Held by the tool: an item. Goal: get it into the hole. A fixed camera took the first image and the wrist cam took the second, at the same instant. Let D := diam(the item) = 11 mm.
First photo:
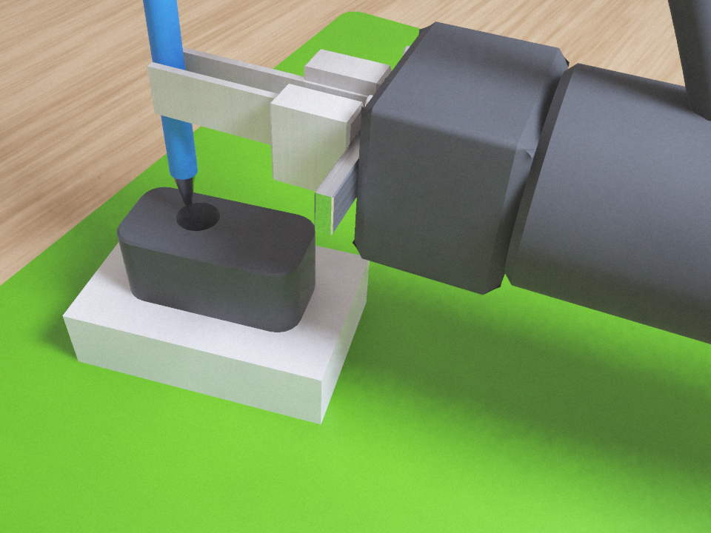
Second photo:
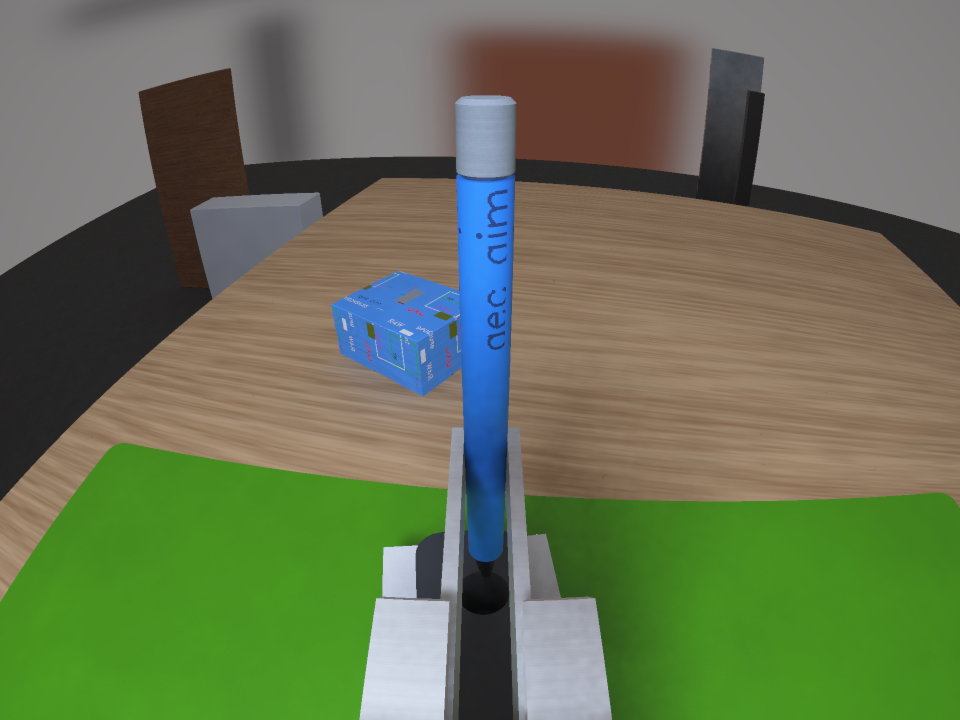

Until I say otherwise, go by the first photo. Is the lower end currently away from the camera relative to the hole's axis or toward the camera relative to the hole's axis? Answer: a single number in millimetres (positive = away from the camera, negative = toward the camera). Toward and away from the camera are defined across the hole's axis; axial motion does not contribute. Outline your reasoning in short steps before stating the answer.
The first photo: lower end at [189, 212], hole at [198, 216]
The second photo: lower end at [485, 581], hole at [483, 592]
Let g be the gap along the axis, d the offset away from the first photo's camera, and s the offset to the right in the first photo
s ≈ -3.2 mm
In the first photo it looks 2.2 mm out along the axis: 0.77 g + 0.64 d = 2.2
In the second photo it looks 0.9 mm across the axis (right is positive): 0.83 d + 0.56 s = 0.9
Solving: g = 0.2 mm, d = 3.2 mm
Answer: 3.2
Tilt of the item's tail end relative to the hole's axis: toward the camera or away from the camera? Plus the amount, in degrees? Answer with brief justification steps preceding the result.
Lower end at [189, 212]
50 mm back along its center line: [174, 107]
If it were straight, that would be at [173, 108]
The difference has a component of 0.7 px away from the camera
At about 1.47 px/mm, that's 0.7 / 1.47 = 0.5 mm
Its tail end leans asin(0.5 / 50) = 1° that way, so its lower end points toward the camera
Answer: 1° away
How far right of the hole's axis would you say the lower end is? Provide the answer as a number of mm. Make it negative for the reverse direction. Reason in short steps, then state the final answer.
Lower end at [189, 212], hole at [198, 216]
Gap along the axis ≈ 0.2 mm
Pushed straight in, it lands at [189, 212]
Its miss has a component of 7.8 px left
Scale that way ≈ 2.47 px/mm
Offset = 7.8 / 2.47 = 3.2 mm
Answer: -3.2
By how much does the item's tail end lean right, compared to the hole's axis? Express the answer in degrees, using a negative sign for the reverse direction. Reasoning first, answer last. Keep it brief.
Lower end at [189, 212]
50 mm back along its center line: [174, 107]
If it were straight, that would be at [173, 108]
The difference has a component of 1.0 px right
At about 2.77 px/mm, that's 1.0 / 2.77 = 0.4 mm
Its tail end leans asin(0.4 / 50) = 0° that way
Answer: 0
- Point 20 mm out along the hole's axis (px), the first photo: [192, 177]
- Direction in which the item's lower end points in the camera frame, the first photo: [-0.04, 0.72, 0.69]
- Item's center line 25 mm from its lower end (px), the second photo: [485, 540]
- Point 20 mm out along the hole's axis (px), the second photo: [482, 561]
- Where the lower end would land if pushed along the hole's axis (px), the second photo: [485, 581]
